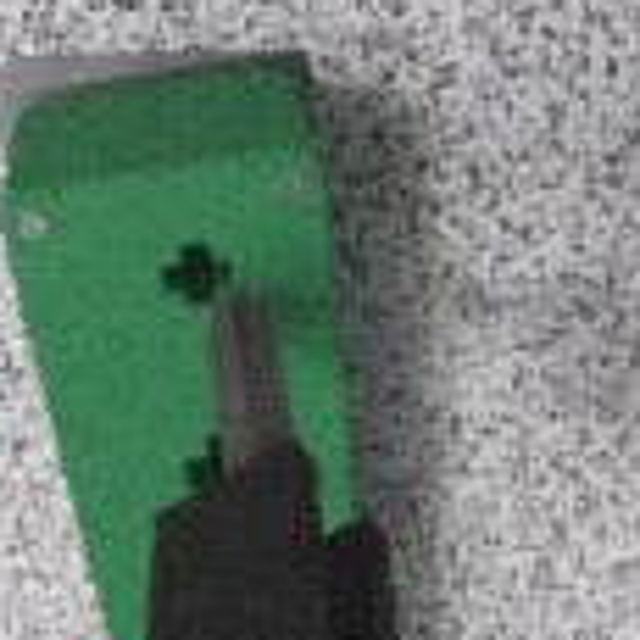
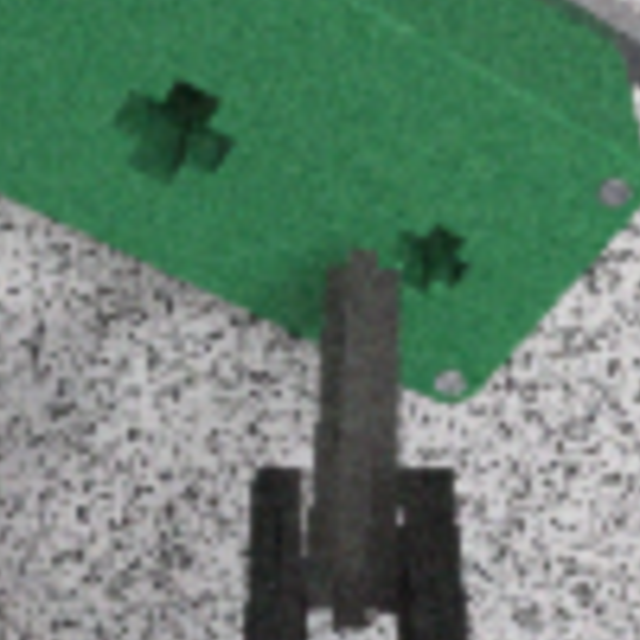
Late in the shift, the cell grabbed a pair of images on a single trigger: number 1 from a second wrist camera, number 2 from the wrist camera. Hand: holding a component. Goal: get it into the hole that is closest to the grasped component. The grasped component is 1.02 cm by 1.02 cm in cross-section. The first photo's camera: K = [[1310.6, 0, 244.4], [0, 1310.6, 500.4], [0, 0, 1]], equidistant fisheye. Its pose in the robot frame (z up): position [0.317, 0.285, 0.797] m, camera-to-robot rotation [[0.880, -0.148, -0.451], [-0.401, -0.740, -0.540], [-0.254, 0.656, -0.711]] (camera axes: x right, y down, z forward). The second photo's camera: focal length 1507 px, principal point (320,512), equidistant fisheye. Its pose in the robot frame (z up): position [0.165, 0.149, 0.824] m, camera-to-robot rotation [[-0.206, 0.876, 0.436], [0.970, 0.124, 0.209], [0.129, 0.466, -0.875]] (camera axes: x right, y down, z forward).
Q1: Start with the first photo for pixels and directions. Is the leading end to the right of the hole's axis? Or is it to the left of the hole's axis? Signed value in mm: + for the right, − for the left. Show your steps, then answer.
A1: Leading end at (238,319), hole at (198,276)
Gap along the axis ≈ 2.9 mm
Pushed straight in, it lands at (236,310)
Its miss has a component of 33.1 px to the right
Scale that way ≈ 6.21 px/mm
Offset = 33.1 / 6.21 = 5.3 mm
=> 5.3

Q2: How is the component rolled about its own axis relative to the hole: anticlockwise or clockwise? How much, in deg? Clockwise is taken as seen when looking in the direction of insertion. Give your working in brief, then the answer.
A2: Across its leading end, its midline runs from (213,336) to (263,302)
Matched to the hole, that would run from (206,324) to (269,314)
So it's rolled about 30° anticlockwise
=> anticlockwise, 30°

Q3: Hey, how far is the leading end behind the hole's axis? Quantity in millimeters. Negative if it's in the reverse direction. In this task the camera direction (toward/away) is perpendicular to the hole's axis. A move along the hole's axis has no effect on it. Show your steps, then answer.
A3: The first photo: leading end at (238,319), hole at (198,276)
The second photo: leading end at (363,276), hole at (428,261)
Let g be the gap along the axis, d the offset away from the first photo's camera, and s the offset to the right in the first photo
s ≈ 5.3 mm
In the first photo it looks 7.6 mm out along the axis: 0.51 g + 0.86 d - 0.02 s = 7.6
In the second photo it looks 1.9 mm out along the axis: 0.59 g - 0.46 d + 0.67 s = 1.9
Solving: g = 2.9 mm, d = 7.3 mm
=> 7.3
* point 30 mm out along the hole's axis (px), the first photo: (211,384)
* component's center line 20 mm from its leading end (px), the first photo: (249,391)
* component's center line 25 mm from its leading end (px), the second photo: (358,394)
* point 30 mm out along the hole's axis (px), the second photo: (430,403)
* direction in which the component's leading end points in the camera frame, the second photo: [0.05, -0.71, 0.70]
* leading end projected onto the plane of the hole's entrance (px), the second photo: (363,264)

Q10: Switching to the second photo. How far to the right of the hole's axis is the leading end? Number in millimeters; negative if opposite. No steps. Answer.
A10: -9.0

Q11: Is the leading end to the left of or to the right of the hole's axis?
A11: left
